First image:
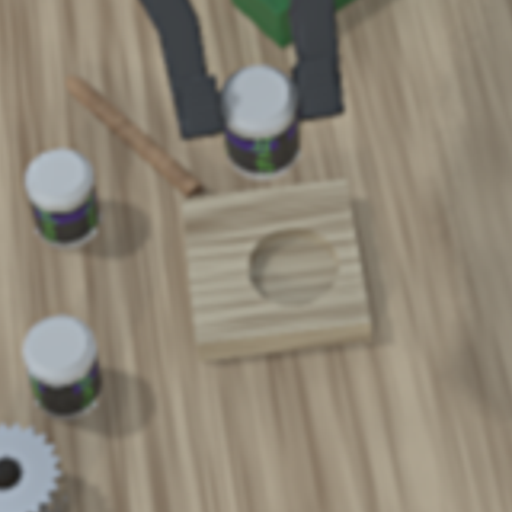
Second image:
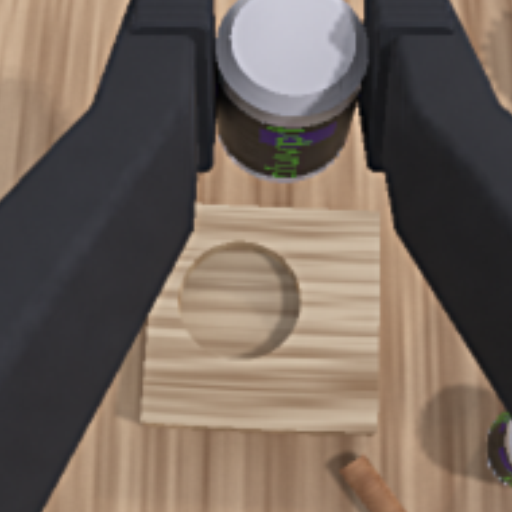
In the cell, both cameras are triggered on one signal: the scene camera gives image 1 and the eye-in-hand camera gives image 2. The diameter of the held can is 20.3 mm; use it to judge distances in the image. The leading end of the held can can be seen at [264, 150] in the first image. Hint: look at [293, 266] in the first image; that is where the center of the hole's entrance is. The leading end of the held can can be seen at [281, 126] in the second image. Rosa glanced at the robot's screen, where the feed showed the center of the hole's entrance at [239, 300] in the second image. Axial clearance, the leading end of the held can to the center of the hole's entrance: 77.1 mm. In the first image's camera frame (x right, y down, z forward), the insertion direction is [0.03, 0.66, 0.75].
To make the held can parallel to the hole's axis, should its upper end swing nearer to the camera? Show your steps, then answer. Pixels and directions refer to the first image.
If it were straight, the held can would be seen about 35° from end-on
It's seen about 32° from end-on
Its upper end leans 35 - 32 = 3° nearer to the camera, so its leading end points further from the camera
Final answer: No
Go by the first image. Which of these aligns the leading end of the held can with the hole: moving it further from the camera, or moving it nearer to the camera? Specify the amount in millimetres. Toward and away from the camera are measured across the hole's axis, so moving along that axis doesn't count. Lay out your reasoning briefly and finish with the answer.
The first image: leading end at [264, 150], hole at [293, 266]
The second image: leading end at [281, 126], hole at [239, 300]
Let g be the gap along the axis, d the offset away from the first image's camera, and s the offset to the right in the first image
s ≈ -6.1 mm
In the first image it looks 31.0 mm out along the axis: 0.53 g + 0.85 d + 0.01 s = 31.0
In the second image it looks 26.2 mm out along the axis: 0.21 g - 0.96 d + 0.17 s = 26.2
Solving: g = 77.1 mm, d = -11.5 mm
Final answer: Further, 11.5 mm
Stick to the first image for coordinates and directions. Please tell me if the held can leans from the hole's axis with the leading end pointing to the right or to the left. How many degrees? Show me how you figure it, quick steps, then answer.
Leading end at [264, 150]
20 mm back along its center line: [259, 109]
If it were straight, that would be at [261, 106]
The difference has a component of 2.0 px to the left
At about 3.84 px/mm, that's 2.0 / 3.84 = 0.5 mm
Its upper end leans asin(0.5 / 20) = 1° that way, so its leading end points to the right
Final answer: Right, 1°
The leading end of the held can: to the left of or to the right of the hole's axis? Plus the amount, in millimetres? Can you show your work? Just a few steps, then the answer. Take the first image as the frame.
Leading end at [264, 150], hole at [293, 266]
Gap along the axis ≈ 77.1 mm
Pushed straight in, it lands at [274, 301]
Its miss has a component of 20.7 px to the left
Scale that way ≈ 3.37 px/mm
Offset = 20.7 / 3.37 = 6.1 mm
Final answer: Left, 6.1 mm
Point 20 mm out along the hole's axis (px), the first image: [291, 229]
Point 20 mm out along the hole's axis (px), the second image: [238, 279]
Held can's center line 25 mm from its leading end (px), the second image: [292, 47]
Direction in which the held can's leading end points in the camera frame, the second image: [-0.03, 0.50, 0.86]
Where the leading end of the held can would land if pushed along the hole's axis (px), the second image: [272, 253]
